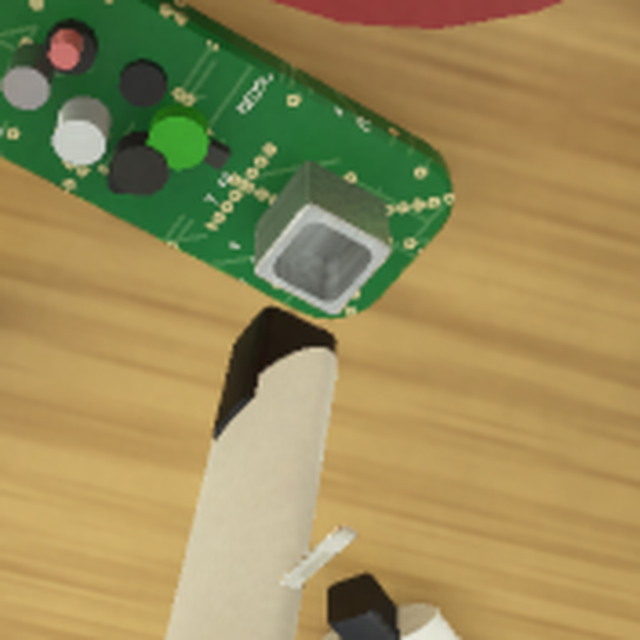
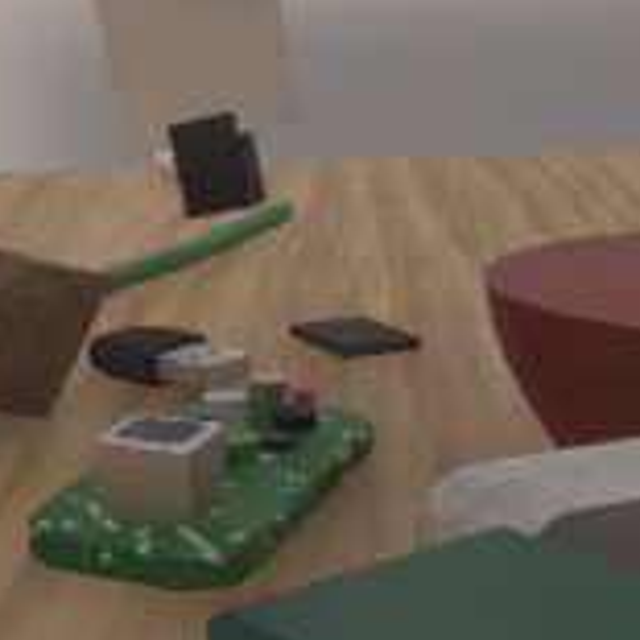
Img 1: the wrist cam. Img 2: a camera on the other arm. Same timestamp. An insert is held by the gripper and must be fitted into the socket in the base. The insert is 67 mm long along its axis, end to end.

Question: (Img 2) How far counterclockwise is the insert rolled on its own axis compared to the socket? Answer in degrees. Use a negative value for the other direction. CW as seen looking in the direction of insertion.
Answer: 4.7
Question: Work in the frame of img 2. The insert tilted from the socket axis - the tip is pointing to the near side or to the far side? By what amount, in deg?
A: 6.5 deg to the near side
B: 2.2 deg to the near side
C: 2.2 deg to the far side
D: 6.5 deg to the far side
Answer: A
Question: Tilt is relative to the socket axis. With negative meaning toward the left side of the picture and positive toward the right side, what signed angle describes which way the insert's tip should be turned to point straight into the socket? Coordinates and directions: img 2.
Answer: -9.7°
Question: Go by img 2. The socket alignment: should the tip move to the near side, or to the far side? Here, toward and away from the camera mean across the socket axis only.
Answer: Near side
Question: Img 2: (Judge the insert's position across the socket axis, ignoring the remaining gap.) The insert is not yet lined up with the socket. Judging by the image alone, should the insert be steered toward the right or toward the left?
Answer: Toward the left
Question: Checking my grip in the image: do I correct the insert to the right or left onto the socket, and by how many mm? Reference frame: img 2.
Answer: Left, 9 mm
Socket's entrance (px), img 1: [322, 262]
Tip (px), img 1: [285, 341]
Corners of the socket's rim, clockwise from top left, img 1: [311, 216], [379, 253], [332, 306], [266, 271]
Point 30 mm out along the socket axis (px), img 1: [326, 428]
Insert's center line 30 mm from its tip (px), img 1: [235, 590]
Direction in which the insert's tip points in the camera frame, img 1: [0.21, -0.70, 0.68]
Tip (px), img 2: [226, 210]
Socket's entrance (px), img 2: [160, 430]
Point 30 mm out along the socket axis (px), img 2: [153, 204]
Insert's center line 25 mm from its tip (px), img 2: [188, 21]
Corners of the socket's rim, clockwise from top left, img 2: [108, 437], [139, 416], [212, 423], [182, 445]
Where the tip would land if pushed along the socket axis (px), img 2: [231, 416]
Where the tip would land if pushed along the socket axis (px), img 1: [286, 195]
